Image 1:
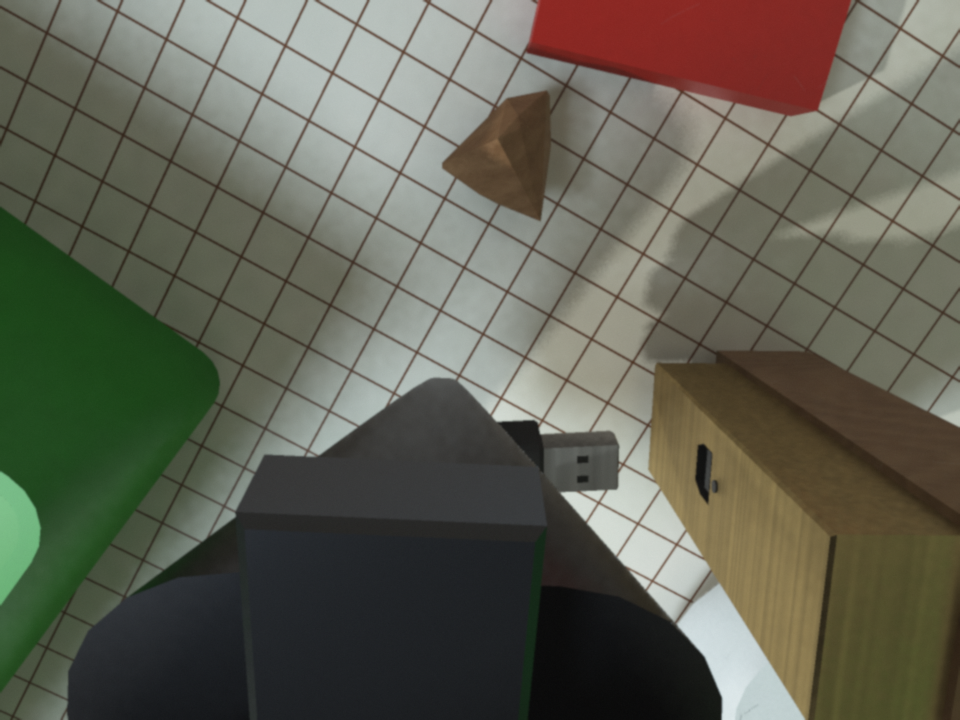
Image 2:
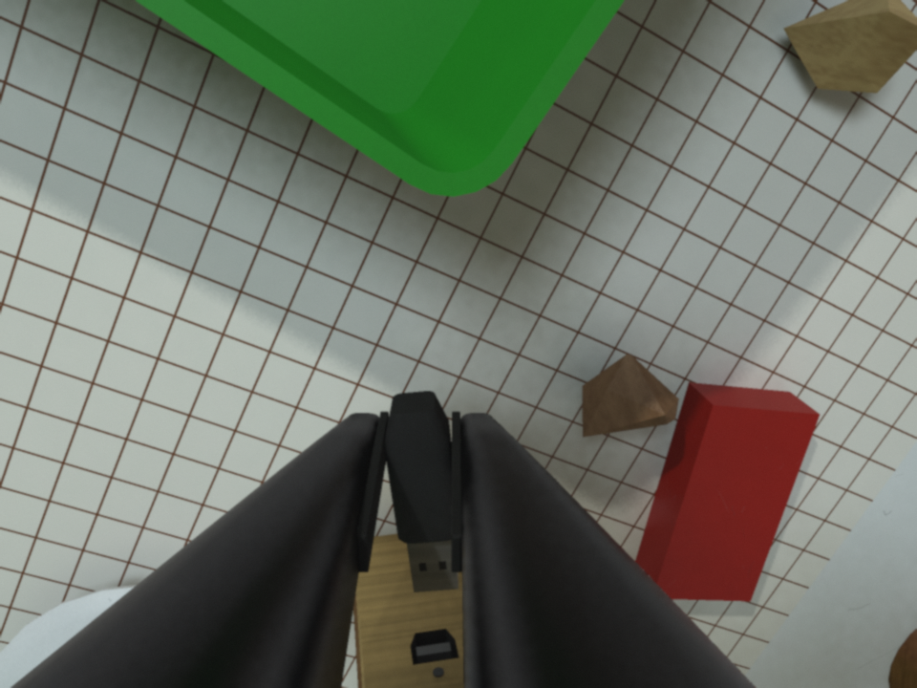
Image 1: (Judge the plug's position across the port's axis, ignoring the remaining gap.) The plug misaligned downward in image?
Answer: No
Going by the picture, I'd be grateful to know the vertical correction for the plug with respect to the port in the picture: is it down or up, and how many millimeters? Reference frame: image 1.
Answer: Down, 2.1 mm
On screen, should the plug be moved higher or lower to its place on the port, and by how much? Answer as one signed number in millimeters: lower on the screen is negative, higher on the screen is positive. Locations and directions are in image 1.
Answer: -2.1 mm
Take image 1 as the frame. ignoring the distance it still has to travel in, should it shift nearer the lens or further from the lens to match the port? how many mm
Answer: nearer the lens, 1.3 mm
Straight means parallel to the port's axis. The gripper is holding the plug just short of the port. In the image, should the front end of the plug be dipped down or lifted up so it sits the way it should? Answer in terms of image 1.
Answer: down
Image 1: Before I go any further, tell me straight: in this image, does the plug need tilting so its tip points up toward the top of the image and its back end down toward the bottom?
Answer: No
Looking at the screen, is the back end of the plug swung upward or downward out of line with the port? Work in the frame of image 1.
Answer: downward
